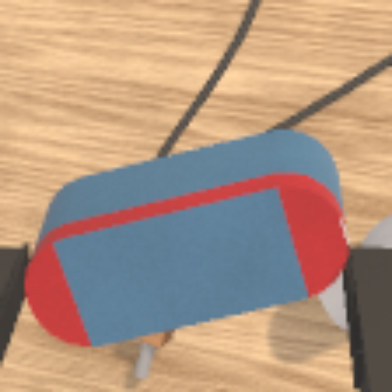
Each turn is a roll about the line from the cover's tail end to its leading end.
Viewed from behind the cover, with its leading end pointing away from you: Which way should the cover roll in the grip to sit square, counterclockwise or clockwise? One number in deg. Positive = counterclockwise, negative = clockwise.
-14.7

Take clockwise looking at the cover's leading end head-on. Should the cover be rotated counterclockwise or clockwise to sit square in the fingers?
counterclockwise

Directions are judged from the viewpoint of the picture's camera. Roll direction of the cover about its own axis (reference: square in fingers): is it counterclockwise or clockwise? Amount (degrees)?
14.7° counterclockwise
